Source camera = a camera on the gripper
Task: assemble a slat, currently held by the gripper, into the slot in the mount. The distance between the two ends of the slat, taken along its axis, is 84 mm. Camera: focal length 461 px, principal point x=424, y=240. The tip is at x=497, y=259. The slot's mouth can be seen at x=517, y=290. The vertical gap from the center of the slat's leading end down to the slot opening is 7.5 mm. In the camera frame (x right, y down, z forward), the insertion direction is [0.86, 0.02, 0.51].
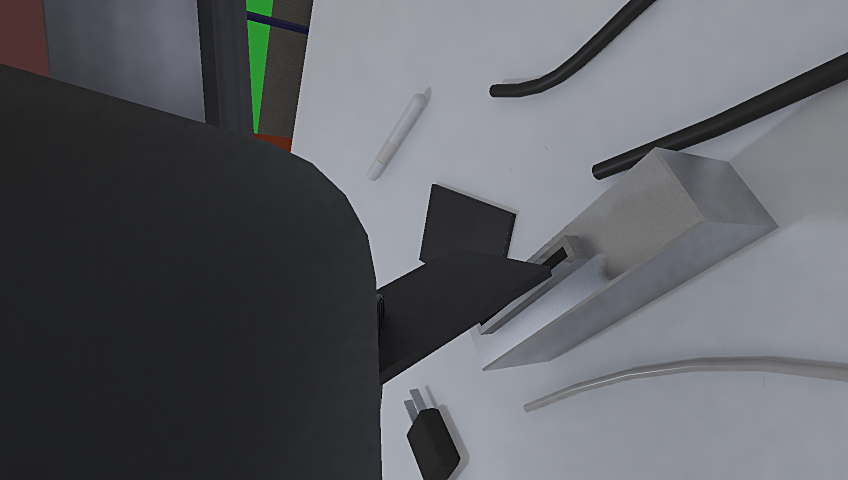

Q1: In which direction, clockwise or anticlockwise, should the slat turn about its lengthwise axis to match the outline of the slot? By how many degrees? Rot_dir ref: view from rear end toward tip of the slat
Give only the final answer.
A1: anticlockwise, 39°
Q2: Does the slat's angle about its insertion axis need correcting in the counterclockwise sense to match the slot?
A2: Yes.
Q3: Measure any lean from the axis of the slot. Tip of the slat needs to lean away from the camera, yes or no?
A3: Yes
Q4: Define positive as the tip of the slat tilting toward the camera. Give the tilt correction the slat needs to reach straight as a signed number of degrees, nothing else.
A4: -6
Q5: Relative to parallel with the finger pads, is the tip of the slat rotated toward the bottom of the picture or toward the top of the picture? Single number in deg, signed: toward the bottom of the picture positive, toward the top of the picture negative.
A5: -20
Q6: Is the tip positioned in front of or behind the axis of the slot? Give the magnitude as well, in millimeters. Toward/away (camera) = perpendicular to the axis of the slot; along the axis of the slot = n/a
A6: behind, 1.6 mm
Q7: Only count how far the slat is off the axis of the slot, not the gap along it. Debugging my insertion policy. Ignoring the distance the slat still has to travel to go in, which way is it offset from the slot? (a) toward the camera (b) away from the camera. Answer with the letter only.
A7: b
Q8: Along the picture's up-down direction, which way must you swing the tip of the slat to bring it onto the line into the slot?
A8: Downward
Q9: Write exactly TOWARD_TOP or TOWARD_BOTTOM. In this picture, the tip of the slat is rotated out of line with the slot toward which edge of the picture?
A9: TOWARD_TOP
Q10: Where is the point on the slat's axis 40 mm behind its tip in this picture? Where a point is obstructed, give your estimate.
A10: x=407, y=311
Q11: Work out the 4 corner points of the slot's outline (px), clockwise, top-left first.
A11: x=477, y=317, x=562, y=246, x=567, y=256, x=481, y=326
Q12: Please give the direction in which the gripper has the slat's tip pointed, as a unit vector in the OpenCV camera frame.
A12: [0.81, -0.41, 0.41]
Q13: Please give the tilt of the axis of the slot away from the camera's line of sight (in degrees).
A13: 48°
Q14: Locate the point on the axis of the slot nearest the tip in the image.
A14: x=501, y=291
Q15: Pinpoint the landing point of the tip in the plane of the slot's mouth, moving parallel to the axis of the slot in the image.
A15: x=513, y=259
